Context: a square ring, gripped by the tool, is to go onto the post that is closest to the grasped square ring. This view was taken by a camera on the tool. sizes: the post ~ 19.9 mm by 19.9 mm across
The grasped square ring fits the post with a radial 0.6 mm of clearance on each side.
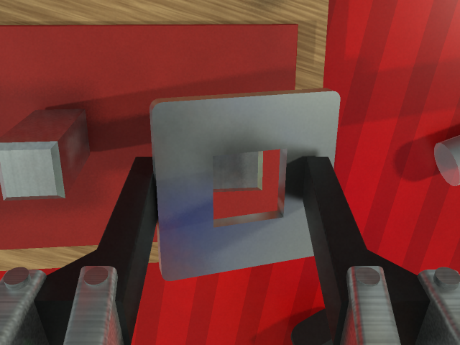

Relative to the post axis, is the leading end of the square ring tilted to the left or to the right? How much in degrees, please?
11° left
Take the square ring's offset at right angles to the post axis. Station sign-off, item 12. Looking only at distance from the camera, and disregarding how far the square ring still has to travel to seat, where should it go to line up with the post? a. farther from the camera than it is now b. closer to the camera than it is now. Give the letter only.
a
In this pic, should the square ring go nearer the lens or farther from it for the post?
Farther
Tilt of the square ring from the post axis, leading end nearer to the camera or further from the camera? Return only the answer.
Nearer
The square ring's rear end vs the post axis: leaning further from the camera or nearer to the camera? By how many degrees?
5° further
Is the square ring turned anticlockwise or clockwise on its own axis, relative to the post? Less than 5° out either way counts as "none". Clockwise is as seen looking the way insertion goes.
none
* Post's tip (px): (234, 166)
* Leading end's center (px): (244, 182)
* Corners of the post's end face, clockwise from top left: (210, 144), (258, 142), (257, 187), (211, 189)
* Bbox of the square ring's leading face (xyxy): [148, 87, 332, 273]
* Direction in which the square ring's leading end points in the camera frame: [-0.31, -0.36, 0.88]
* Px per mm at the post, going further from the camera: 2.8
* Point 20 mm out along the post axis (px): (242, 188)
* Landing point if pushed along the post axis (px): (234, 154)
